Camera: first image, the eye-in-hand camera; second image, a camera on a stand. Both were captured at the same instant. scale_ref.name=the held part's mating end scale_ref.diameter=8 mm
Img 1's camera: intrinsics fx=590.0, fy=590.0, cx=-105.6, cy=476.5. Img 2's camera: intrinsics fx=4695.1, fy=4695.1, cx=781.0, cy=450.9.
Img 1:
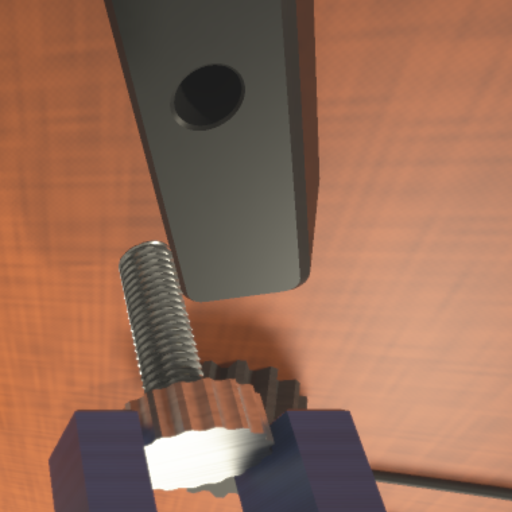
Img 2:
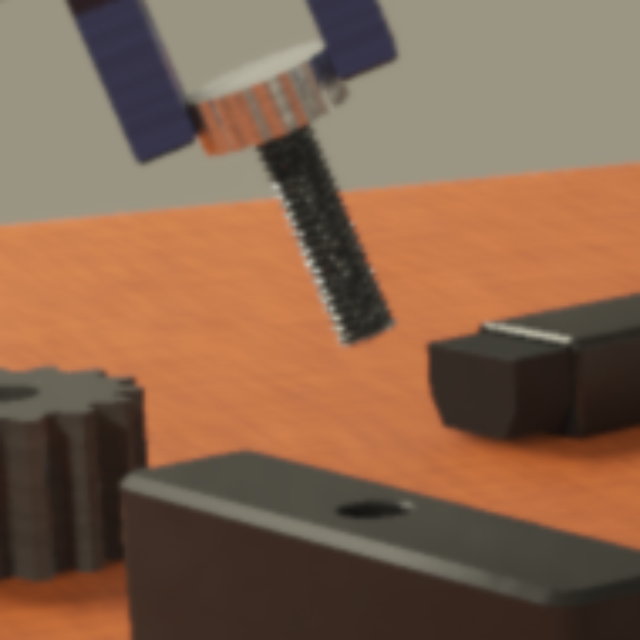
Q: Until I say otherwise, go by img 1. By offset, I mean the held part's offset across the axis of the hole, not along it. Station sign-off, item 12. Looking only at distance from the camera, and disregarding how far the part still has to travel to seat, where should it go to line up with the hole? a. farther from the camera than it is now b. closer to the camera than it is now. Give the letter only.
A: b
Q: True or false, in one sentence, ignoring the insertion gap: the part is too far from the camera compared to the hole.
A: True, it is too far from the camera.
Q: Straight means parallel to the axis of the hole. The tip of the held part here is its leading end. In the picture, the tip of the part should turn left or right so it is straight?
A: right
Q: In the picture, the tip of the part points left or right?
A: left
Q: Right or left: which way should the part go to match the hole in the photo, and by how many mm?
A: Right, 3.5 mm
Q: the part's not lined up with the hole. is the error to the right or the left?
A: to the left
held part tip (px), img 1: (144, 258)
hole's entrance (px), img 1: (206, 98)
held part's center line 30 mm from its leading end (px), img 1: (182, 425)
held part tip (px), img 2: (368, 335)
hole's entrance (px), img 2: (374, 509)
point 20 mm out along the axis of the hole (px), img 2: (366, 348)
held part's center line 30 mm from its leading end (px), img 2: (273, 114)
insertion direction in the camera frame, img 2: [0.03, 0.98, 0.21]
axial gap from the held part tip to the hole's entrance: 19.0 mm
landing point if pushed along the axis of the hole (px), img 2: (376, 484)
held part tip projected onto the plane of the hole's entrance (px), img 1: (164, 176)
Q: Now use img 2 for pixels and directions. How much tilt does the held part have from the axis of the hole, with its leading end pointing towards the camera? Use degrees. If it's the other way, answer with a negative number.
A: -1
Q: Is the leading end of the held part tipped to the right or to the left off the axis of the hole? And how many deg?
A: right, 20 degrees
